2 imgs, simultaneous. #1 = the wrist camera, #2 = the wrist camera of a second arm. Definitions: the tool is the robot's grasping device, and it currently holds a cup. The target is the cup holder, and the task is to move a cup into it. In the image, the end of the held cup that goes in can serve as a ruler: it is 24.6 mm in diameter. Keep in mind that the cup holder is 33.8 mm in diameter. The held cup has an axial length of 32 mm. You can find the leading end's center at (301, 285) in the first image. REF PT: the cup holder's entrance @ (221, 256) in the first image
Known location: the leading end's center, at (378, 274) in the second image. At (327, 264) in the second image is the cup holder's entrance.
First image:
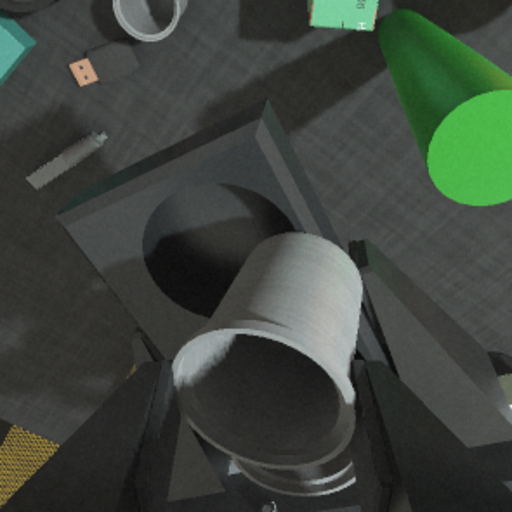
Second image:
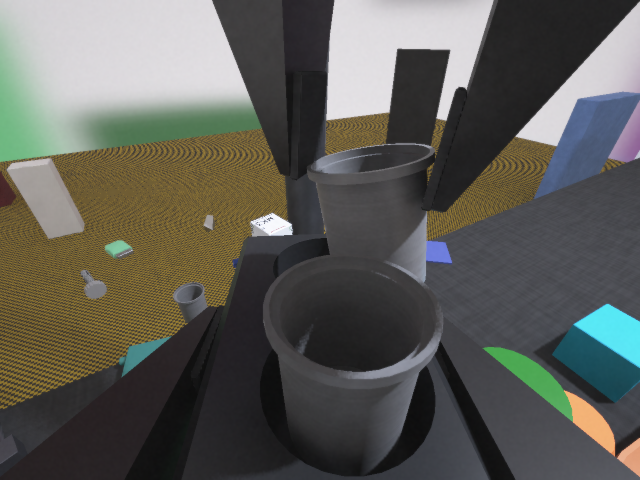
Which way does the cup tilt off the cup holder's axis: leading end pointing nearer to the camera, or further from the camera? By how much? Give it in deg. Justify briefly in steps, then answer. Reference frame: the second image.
If it were straight, the cup would be seen about 54° from end-on
It's seen about 57° from end-on
Its tail end leans 57 - 54 = 3° further from the camera, so its leading end points nearer to the camera
Final answer: nearer, 3°

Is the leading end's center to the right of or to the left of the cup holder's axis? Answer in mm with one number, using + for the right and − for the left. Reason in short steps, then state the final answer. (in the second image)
Leading end at (378, 274), cup holder at (327, 264)
Gap along the axis ≈ 3.5 mm
Pushed straight in, it lands at (377, 284)
Its miss has a component of 51.5 px to the right
Scale that way ≈ 3.37 px/mm
Offset = 51.5 / 3.37 = 15.3 mm
Final answer: 15.3

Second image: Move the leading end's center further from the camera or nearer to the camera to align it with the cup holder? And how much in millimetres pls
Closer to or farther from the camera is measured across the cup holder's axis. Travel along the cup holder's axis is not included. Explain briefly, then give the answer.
The second image: leading end at (378, 274), cup holder at (327, 264)
The first image: leading end at (301, 285), cup holder at (221, 256)
Let g be the gap along the axis, d the offset away from the second image's camera, and s the offset to the right in the second image
s ≈ 15.3 mm
In the second image it looks -2.5 mm out along the axis: 0.82 g + 0.56 d - 0.06 s = -2.5
In the first image it looks 0.9 mm out along the axis: 0.55 g - 0.71 d - 0.44 s = 0.9
Solving: g = 3.5 mm, d = -8.0 mm
Final answer: further, 8.0 mm

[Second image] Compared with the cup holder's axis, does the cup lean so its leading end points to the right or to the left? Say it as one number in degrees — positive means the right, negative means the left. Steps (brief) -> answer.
Leading end at (378, 274)
30 mm back along its center line: (368, 167)
If it were straight, that would be at (391, 167)
The difference has a component of 22.3 px to the left
At about 4.39 px/mm, that's 22.3 / 4.39 = 5.1 mm
Its tail end leans asin(5.1 / 30) = 10° that way, so its leading end points to the right
Final answer: 10
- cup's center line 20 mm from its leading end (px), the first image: (278, 350)
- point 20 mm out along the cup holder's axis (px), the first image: (203, 317)
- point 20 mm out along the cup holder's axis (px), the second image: (328, 205)
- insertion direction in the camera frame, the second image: [0.00, 0.87, 0.50]
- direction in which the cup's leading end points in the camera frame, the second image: [0.16, 0.89, 0.43]
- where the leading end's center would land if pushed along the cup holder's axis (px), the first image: (301, 275)
